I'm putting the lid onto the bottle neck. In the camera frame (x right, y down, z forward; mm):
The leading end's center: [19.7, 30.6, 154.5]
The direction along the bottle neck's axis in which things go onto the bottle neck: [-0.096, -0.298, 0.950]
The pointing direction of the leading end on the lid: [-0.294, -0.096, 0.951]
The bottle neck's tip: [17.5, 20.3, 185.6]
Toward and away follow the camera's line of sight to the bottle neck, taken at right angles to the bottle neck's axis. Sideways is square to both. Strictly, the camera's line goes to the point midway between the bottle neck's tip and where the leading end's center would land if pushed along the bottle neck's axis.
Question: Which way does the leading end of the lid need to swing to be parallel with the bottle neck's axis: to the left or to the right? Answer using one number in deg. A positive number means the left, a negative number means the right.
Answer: -15
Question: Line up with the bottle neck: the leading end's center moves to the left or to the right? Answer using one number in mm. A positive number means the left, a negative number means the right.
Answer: -1.1
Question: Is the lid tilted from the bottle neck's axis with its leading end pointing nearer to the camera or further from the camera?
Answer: further
